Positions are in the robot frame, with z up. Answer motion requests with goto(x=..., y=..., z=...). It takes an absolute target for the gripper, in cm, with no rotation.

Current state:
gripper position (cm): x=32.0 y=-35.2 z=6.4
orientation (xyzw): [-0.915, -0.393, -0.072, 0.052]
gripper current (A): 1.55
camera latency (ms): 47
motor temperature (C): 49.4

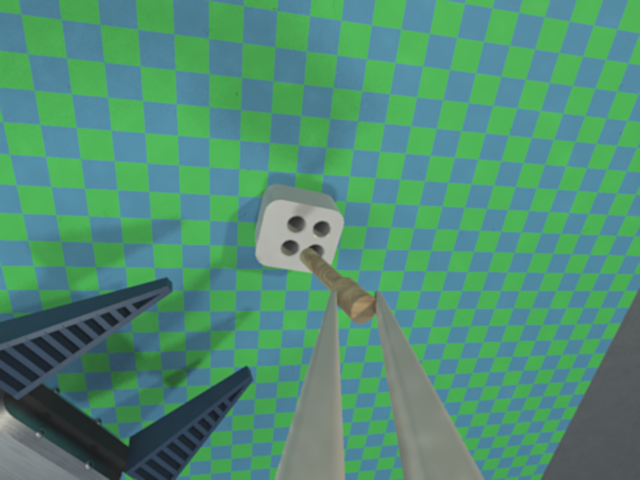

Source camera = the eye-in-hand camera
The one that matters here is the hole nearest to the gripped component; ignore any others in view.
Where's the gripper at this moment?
x=32.0 y=-35.2 z=6.4
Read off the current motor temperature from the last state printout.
49.4 C
